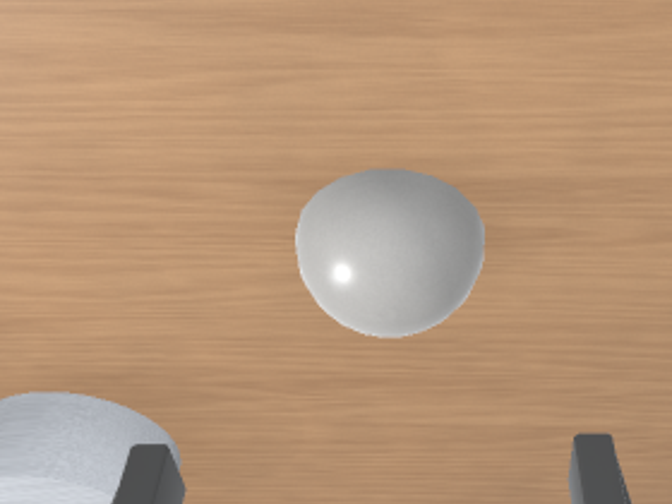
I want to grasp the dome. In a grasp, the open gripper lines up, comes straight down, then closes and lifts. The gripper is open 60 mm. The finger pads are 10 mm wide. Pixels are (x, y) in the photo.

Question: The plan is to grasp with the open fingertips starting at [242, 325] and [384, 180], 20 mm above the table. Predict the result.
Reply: The fingers miss it, and close on air.
